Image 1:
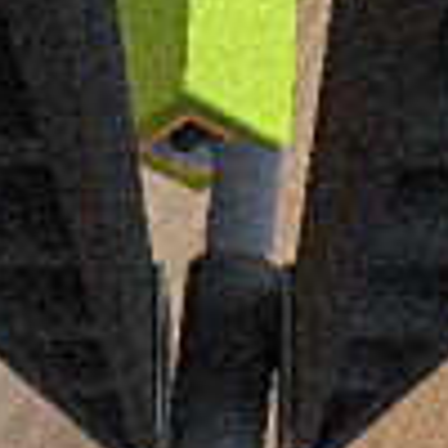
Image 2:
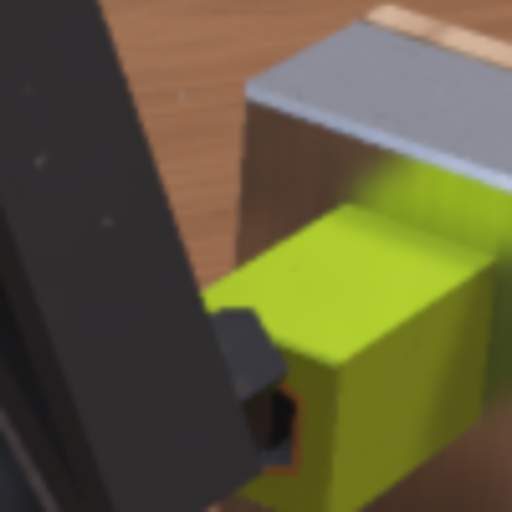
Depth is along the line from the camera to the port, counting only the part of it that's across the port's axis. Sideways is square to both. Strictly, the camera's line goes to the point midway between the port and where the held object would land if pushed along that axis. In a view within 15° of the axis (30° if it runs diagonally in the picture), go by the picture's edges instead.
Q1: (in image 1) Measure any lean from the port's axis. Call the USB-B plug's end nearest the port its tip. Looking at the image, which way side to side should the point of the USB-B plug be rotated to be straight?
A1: Left
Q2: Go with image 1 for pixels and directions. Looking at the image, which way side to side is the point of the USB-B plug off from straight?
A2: Right
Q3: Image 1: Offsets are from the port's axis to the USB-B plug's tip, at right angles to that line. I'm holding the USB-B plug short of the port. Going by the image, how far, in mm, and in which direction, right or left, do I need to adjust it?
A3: 6.3 mm, left
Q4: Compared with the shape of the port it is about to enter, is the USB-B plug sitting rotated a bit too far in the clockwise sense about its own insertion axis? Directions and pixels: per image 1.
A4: No
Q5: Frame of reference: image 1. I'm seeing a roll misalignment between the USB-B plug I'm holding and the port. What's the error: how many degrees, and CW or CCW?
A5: 41.2° CCW
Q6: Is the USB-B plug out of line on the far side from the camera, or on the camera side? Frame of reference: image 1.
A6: On the camera side, 5.7 mm.
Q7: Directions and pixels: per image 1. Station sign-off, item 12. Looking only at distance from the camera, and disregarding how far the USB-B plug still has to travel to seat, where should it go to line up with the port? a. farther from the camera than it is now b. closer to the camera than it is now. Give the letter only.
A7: a
